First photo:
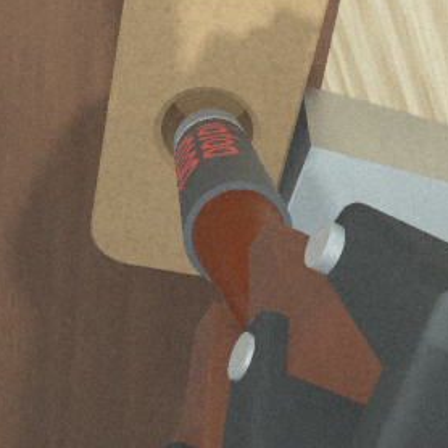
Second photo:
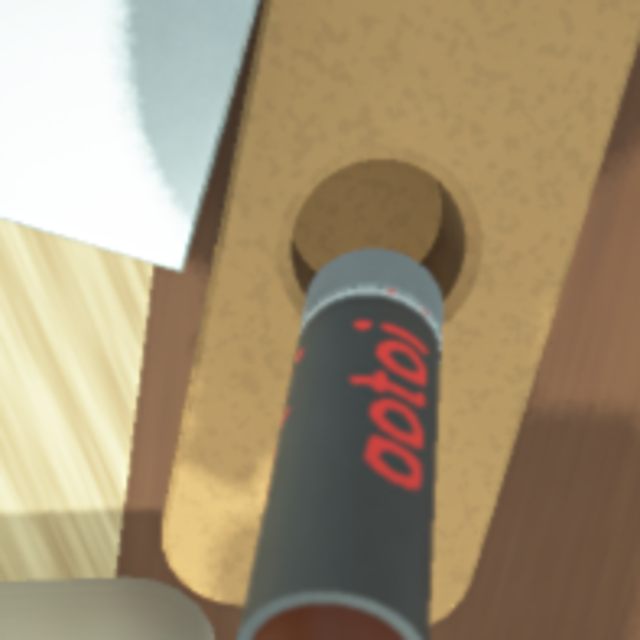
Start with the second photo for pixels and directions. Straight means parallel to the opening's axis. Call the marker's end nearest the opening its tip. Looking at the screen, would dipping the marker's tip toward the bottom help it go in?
Yes

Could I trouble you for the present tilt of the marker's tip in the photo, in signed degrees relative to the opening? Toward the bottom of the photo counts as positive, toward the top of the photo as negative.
-16°

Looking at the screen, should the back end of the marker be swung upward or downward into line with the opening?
upward

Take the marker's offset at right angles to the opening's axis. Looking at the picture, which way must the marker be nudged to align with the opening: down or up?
Up

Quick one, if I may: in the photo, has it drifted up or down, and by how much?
Down, 4.5 mm

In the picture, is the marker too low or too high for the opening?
It's too low in the picture.

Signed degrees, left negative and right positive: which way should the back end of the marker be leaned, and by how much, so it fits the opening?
+7°

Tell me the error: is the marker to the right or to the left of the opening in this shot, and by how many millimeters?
To the left, 1.5 millimeters

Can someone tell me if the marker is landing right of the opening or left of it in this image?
It's landing left of it.
